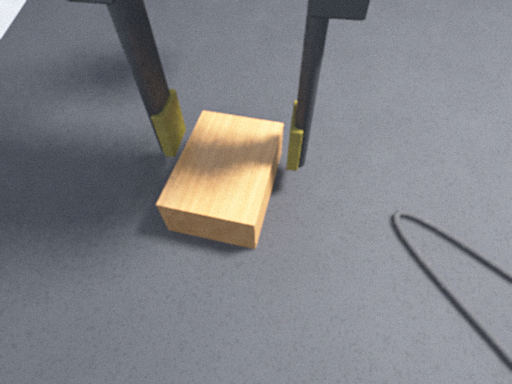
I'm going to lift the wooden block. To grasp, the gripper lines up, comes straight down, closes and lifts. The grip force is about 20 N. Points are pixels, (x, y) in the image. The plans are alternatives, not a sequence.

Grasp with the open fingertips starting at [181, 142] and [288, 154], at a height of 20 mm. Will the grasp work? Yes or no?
Yes

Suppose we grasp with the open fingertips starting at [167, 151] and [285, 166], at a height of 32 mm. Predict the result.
The fingers miss it, and close on air.

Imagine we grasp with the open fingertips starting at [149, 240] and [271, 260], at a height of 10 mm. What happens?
A finger catches its edge, and pushes it aside.

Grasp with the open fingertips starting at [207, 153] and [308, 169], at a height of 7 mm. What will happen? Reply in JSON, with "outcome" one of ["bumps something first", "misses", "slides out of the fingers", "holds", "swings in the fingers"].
{"outcome": "bumps something first"}

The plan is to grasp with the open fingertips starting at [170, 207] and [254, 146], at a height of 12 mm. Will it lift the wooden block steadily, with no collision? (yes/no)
no

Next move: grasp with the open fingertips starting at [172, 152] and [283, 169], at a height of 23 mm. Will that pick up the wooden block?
Yes
